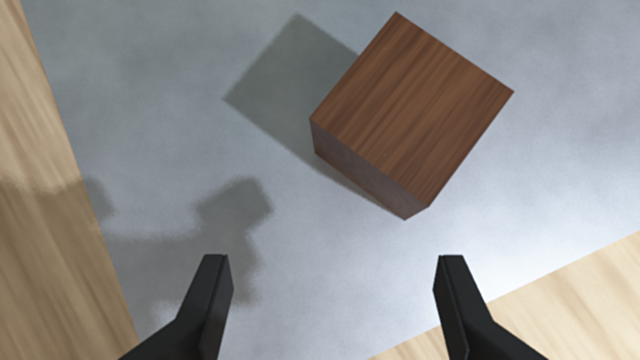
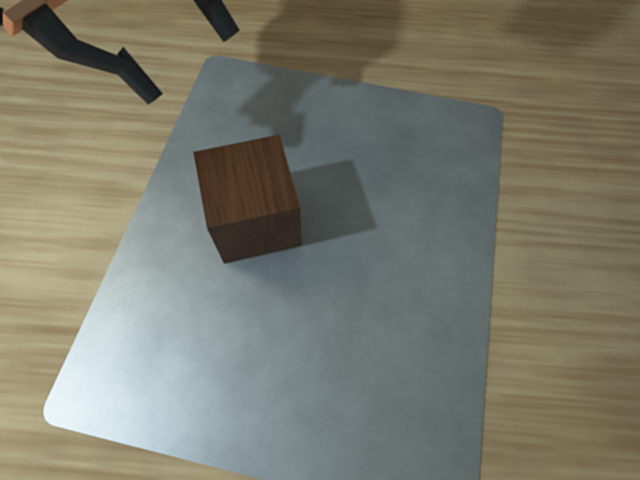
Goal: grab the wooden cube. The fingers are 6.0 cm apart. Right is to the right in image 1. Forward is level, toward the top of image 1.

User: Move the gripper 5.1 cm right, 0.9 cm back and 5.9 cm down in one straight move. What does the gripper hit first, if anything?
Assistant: Nothing
